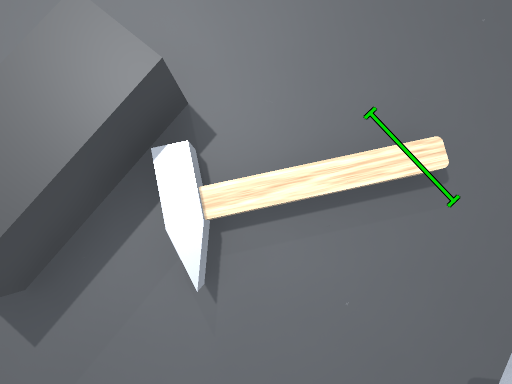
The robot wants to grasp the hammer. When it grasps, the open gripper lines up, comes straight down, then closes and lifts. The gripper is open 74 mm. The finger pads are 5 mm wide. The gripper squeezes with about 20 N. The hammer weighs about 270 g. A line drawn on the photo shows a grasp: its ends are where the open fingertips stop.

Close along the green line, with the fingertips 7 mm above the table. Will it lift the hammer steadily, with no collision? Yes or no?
No
